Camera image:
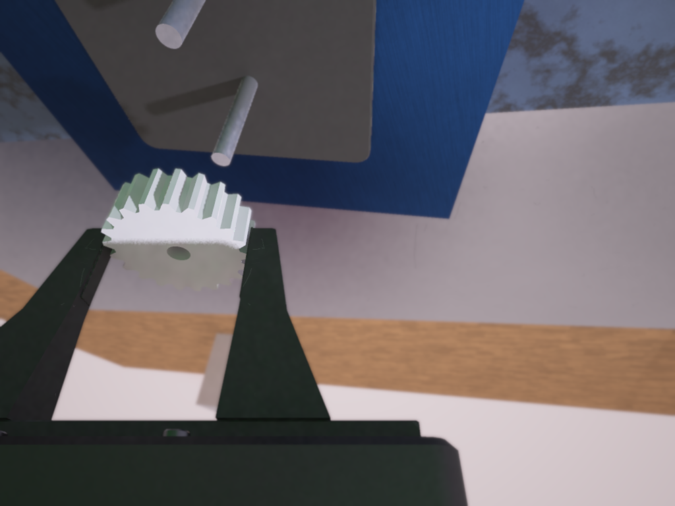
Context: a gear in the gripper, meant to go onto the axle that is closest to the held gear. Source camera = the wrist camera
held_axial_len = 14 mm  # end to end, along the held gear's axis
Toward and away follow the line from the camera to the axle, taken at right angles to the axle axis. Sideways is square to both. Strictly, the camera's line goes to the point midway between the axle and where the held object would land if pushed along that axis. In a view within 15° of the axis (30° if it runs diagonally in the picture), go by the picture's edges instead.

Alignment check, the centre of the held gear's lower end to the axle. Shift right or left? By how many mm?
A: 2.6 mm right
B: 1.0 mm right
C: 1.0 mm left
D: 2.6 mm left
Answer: A
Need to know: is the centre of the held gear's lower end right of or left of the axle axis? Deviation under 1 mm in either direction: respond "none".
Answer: left
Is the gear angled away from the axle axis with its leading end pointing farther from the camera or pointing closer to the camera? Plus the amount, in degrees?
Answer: farther, 11.0°
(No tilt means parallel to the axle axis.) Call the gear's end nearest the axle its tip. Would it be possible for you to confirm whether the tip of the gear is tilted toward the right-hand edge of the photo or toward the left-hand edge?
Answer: It is tilted toward the left-hand edge.
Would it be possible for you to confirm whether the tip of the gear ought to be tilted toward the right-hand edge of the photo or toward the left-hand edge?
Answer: It ought to be tilted toward the right-hand edge.
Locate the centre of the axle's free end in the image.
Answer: (220, 159)
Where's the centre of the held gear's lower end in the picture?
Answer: (188, 219)
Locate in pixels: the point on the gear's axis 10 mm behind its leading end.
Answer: (181, 244)
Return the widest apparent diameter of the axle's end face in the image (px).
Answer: 20 px
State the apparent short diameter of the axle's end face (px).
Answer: 11 px
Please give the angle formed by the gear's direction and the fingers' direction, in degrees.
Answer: 0.0°
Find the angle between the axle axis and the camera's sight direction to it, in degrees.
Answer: 52.3°
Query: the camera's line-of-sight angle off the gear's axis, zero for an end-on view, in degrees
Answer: 50.5°
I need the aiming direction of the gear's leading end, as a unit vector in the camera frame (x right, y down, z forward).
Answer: [0.00, -0.79, 0.61]
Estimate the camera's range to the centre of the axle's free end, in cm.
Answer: 14.9 cm
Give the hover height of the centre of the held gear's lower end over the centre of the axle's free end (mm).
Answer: 26.2 mm
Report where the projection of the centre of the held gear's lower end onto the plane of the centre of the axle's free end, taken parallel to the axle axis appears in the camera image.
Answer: (212, 158)
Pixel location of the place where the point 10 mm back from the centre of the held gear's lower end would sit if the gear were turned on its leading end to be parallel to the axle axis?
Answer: (178, 246)
